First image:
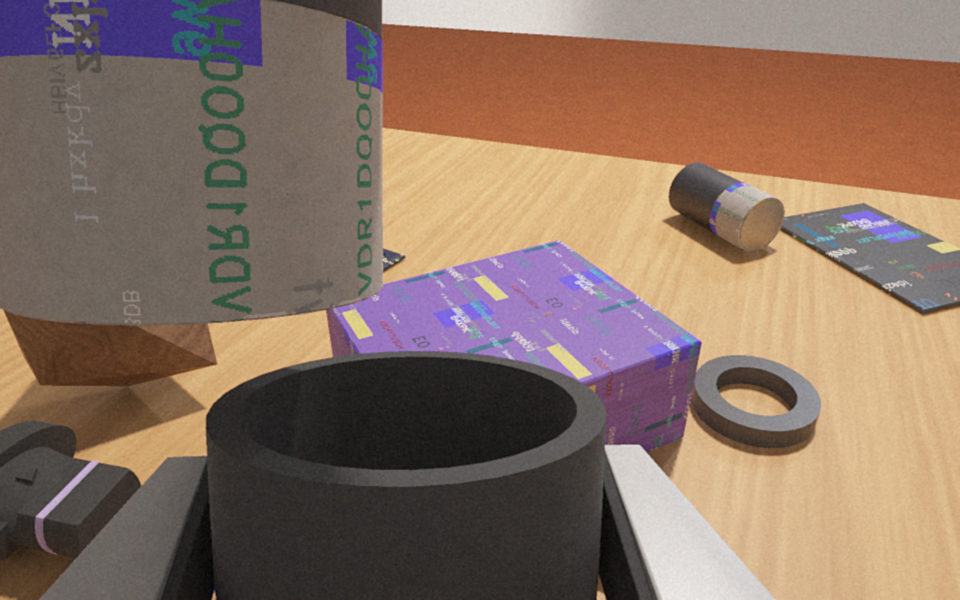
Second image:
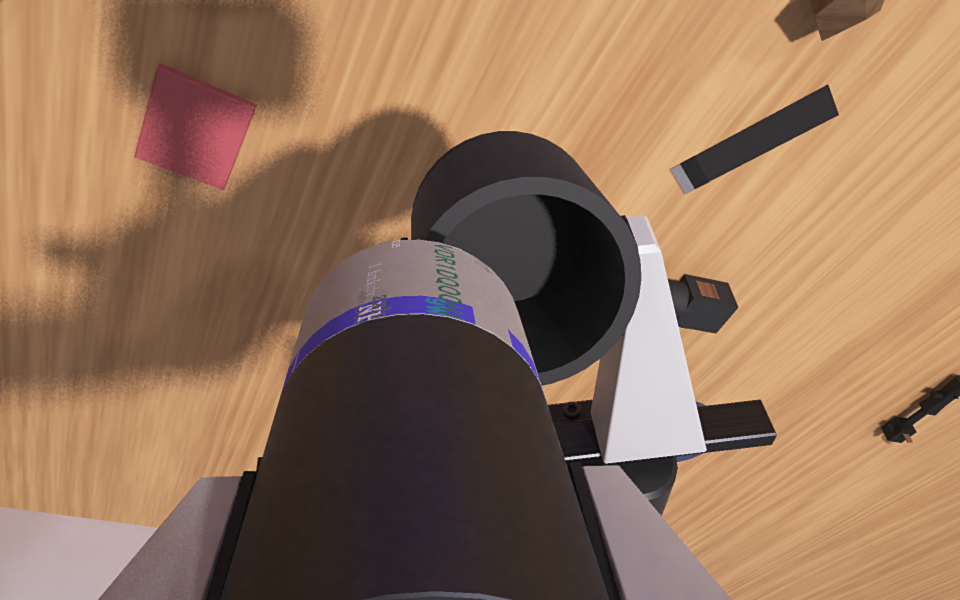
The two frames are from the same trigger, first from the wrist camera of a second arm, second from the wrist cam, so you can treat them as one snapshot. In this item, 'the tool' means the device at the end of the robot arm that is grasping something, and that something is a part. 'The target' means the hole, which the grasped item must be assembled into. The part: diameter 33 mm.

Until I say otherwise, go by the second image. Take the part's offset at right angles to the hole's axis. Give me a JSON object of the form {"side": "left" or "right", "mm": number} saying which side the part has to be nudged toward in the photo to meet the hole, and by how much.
{"side": "right", "mm": 19}

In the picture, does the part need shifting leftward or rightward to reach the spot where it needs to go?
It needs shifting rightward.
